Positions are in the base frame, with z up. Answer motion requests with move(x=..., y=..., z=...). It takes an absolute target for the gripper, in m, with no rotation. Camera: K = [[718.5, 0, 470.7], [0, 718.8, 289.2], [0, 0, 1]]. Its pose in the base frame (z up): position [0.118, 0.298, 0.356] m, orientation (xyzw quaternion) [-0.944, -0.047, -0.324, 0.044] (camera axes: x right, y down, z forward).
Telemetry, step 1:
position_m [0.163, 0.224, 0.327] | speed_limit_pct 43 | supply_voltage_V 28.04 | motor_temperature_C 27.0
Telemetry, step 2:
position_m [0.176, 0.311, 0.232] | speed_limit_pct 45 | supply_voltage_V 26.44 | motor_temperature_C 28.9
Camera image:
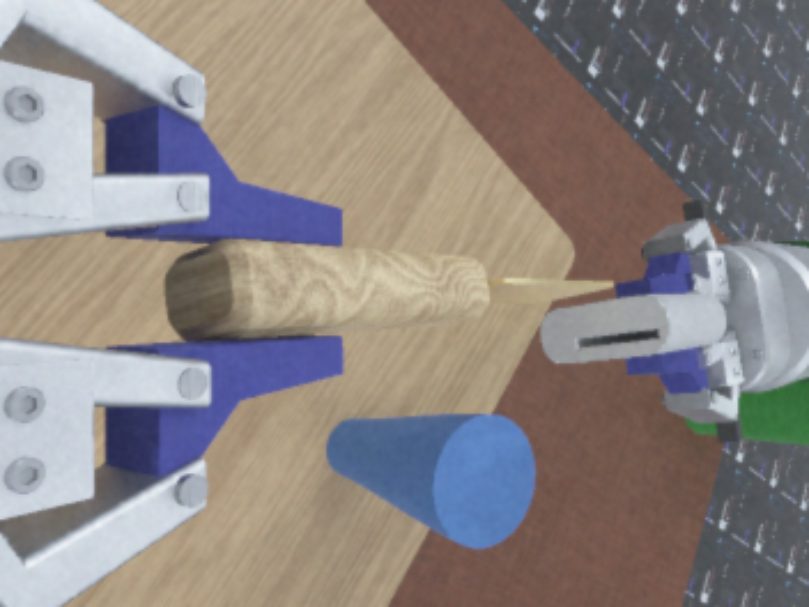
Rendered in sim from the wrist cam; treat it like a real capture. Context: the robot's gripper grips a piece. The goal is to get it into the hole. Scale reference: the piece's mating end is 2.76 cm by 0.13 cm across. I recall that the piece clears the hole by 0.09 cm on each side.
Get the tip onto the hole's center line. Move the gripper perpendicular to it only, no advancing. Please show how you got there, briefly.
Now at [0.176, 0.311, 0.232]
Move by [0.004, -0.015, 0.008]
x: 0.176 + 0.004 = 0.180
y: 0.311 - 0.015 = 0.296
z: 0.232 + 0.008 = 0.240
=> move(x=0.180, y=0.296, z=0.240)
